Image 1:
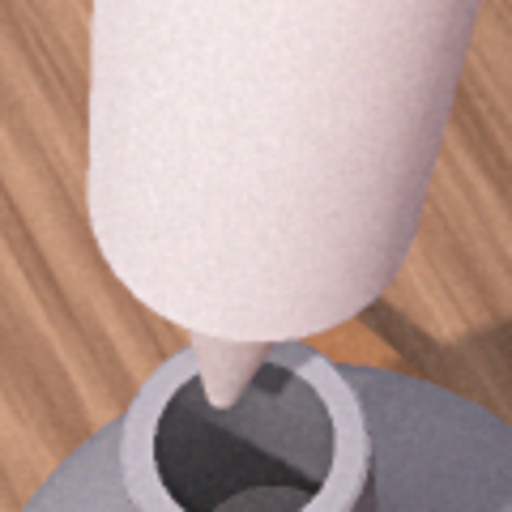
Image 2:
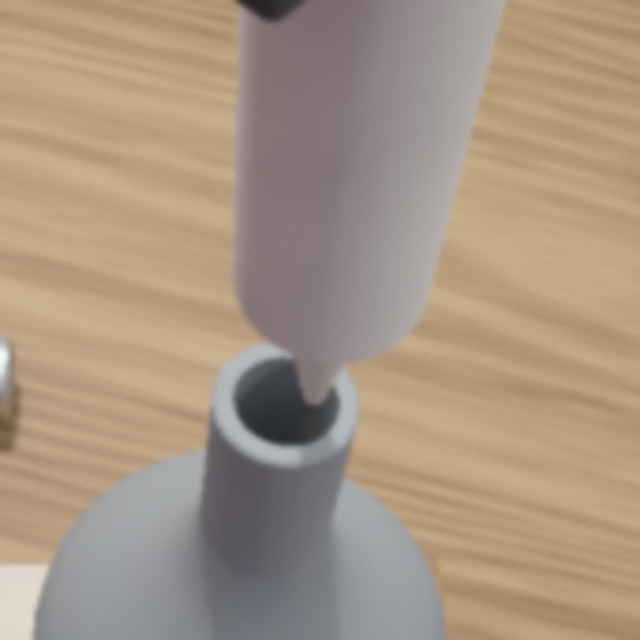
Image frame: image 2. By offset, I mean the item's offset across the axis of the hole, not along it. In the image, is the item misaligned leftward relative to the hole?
No

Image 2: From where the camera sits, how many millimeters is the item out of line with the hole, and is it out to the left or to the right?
3 mm, to the right

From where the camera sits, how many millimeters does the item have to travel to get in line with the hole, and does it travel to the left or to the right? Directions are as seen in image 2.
3 mm, to the left

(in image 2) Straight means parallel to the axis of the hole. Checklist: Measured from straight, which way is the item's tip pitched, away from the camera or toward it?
The tip is pitched 9° away from the camera.

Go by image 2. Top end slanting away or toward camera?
toward

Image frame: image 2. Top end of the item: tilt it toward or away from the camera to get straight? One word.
away

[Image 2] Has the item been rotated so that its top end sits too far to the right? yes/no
no

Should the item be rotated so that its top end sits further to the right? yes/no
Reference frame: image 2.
yes
